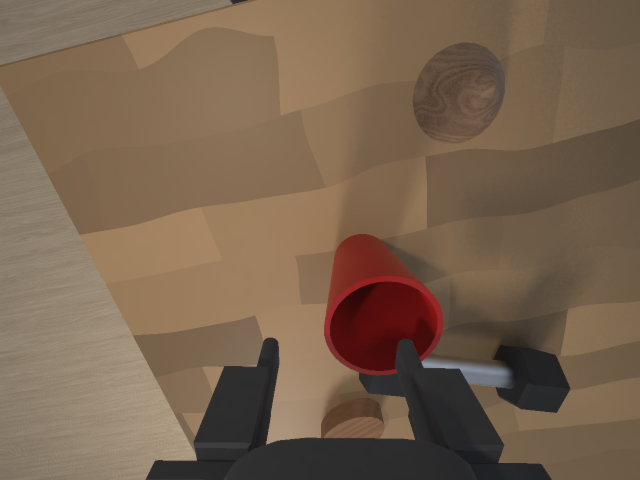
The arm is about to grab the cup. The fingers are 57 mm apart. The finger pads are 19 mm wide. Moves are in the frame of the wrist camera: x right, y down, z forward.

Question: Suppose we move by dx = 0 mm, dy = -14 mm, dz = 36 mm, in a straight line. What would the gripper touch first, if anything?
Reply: Nothing

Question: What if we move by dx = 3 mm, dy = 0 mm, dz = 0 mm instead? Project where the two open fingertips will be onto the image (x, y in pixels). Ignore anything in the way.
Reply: [286, 351] and [402, 352]

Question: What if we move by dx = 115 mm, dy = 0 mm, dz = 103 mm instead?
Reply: [432, 304] and [499, 305]

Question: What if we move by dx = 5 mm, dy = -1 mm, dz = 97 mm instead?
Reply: [301, 305] and [370, 305]

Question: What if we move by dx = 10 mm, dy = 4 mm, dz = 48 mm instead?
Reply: [304, 329] and [391, 329]

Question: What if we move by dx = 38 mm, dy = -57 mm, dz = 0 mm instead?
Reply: [355, 235] and [471, 236]

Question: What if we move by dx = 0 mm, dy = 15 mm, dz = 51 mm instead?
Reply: [290, 344] and [375, 345]

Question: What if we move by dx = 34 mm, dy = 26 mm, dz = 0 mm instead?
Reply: [349, 403] and [464, 404]

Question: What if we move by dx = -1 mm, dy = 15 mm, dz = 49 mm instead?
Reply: [288, 346] and [375, 347]
